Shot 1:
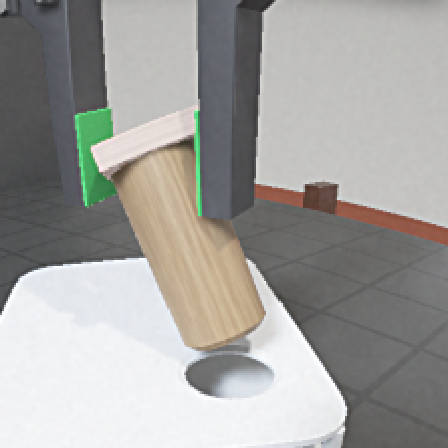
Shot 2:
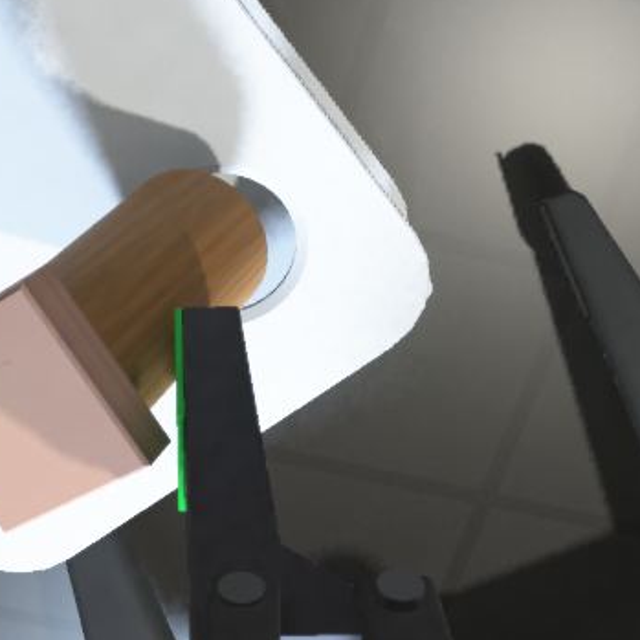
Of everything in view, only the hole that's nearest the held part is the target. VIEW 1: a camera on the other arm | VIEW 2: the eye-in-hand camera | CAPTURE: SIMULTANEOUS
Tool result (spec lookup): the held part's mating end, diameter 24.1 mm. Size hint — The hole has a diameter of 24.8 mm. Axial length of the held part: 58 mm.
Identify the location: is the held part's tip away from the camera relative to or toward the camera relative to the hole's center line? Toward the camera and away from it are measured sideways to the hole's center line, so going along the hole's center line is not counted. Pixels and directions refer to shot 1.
away
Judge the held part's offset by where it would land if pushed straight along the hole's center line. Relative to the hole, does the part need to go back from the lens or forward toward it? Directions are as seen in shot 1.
Forward toward the lens, 6.1 mm.
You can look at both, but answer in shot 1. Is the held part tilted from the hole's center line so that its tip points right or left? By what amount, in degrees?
23 degrees right
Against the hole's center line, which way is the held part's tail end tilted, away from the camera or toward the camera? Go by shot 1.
away
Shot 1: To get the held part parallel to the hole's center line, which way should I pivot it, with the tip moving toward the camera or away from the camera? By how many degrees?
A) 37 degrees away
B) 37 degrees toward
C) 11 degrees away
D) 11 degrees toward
C
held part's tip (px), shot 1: [227, 334]
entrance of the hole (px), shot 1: [229, 369]
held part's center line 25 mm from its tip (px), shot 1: [192, 249]
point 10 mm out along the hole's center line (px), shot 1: [230, 336]
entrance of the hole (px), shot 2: [220, 248]
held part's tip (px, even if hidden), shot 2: [200, 238]
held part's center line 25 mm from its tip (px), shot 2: [129, 304]
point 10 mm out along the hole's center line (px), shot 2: [222, 274]
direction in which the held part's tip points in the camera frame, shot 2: [0.42, -0.43, 0.80]
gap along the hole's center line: 7.6 mm
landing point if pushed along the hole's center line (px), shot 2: [198, 219]
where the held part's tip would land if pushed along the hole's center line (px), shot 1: [226, 358]
